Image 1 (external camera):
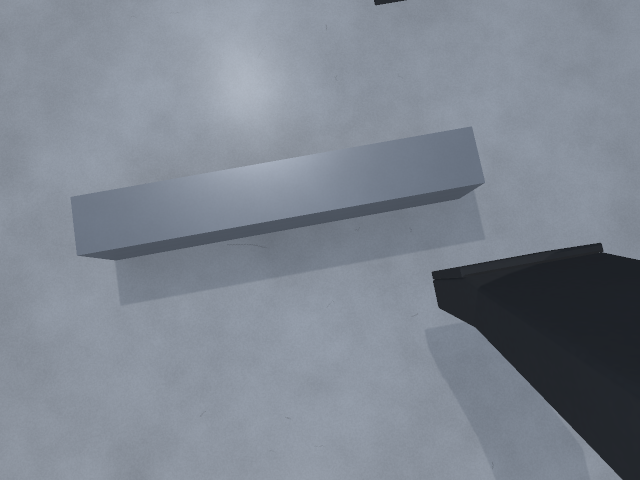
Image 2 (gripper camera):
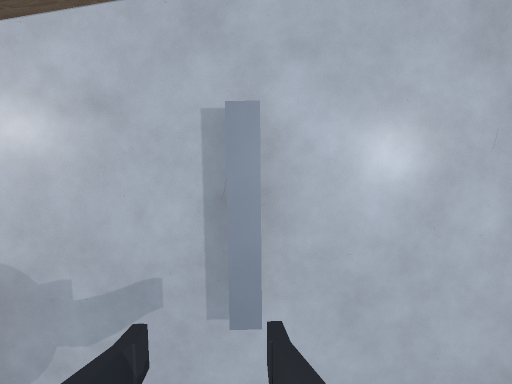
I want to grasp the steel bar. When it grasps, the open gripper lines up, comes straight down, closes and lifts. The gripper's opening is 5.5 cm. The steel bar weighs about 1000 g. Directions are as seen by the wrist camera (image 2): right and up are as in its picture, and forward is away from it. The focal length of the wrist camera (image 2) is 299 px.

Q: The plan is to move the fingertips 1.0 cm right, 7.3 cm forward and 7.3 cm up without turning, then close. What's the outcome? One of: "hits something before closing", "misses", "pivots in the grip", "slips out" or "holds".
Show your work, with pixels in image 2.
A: Open fingertips: (200, 190) and (277, 189)
Their height above the table: 3.7 cm
Way in: clear.
Between the pads: nothing. They close 0.6 cm short of it.
Answer: misses

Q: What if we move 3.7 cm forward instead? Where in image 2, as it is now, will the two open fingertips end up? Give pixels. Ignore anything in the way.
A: (171, 313) and (264, 311)

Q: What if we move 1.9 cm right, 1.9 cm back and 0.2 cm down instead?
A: (179, 375) and (315, 372)

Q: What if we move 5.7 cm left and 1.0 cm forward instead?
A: (42, 335) and (153, 333)

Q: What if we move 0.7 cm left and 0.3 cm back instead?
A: (131, 348) and (251, 346)
